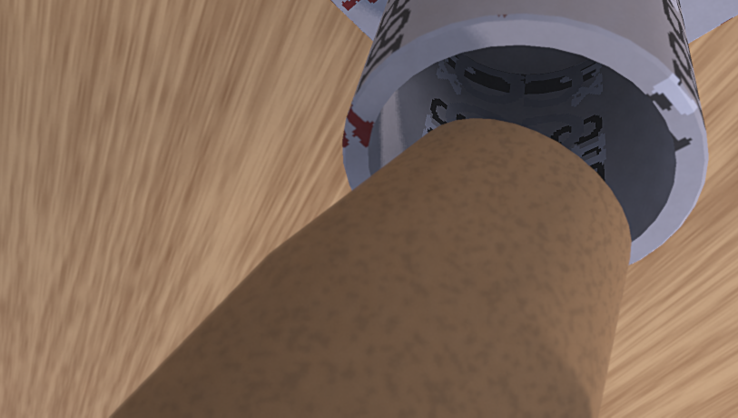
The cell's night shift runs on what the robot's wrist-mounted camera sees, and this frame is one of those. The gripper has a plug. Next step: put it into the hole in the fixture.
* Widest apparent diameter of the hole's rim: 308 px
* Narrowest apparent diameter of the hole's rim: 227 px
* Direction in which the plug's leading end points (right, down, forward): [0.52, -0.64, 0.57]

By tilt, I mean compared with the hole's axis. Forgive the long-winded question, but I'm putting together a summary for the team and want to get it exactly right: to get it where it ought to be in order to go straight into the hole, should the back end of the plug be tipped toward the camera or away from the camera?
Toward

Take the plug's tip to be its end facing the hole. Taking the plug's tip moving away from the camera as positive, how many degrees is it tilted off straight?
-2°
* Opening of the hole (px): (514, 175)

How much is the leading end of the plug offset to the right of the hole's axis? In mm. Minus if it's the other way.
0
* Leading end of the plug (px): (511, 216)
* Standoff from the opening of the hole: 6 mm
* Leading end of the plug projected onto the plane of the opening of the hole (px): (514, 174)
